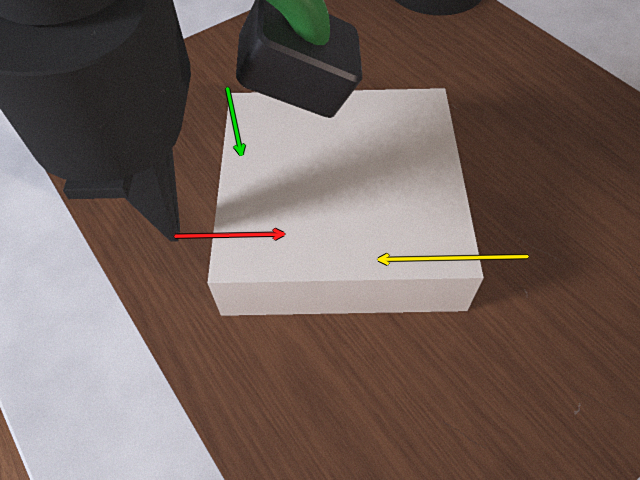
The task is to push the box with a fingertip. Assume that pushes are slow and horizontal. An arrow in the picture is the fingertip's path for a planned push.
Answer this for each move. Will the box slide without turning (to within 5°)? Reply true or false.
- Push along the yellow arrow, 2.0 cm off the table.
false
